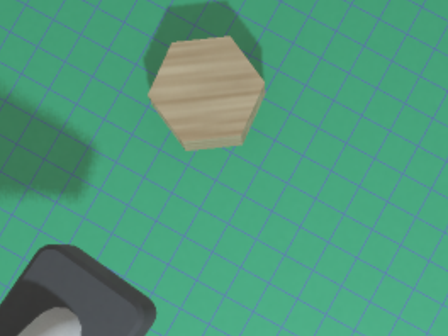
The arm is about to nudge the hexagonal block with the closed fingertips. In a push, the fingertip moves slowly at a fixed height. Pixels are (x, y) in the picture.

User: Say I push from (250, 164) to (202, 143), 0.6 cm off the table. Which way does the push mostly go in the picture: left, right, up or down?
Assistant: left

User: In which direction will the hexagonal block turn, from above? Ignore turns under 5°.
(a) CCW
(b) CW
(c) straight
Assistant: b
